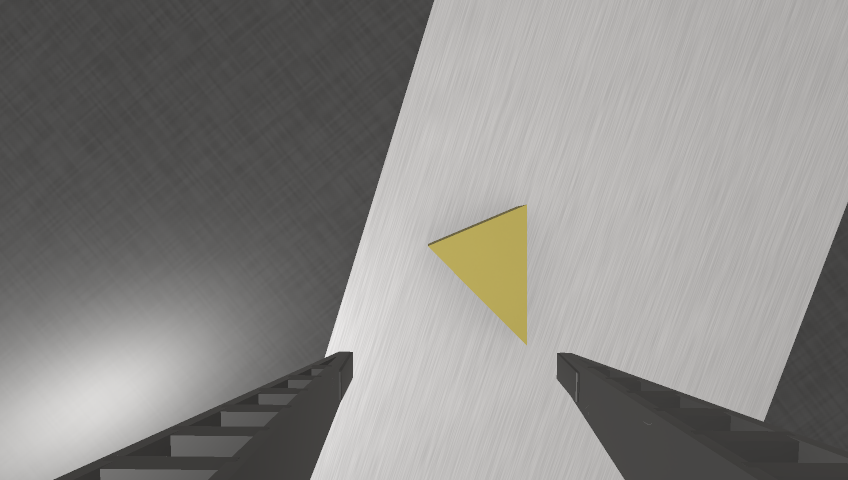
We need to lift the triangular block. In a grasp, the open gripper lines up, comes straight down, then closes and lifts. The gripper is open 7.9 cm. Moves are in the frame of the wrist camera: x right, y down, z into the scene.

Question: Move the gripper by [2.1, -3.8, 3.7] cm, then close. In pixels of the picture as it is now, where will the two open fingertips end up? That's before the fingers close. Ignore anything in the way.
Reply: [411, 261] and [570, 261]

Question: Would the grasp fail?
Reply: No.

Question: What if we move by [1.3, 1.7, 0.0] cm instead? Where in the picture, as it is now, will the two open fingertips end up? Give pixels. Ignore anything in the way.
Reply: [385, 409] and [589, 410]
